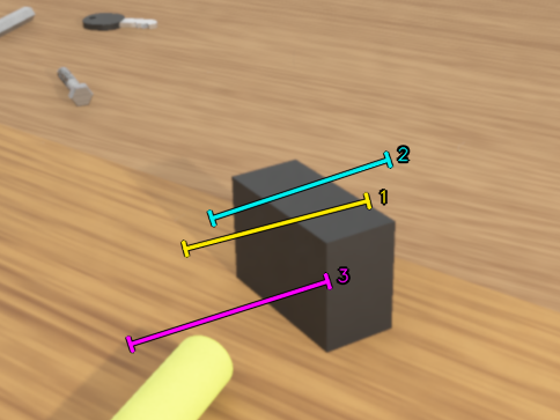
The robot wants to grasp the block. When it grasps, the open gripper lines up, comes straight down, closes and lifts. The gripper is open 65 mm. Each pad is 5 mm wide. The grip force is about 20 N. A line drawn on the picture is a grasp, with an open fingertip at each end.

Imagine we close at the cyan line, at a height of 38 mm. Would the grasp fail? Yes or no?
Yes
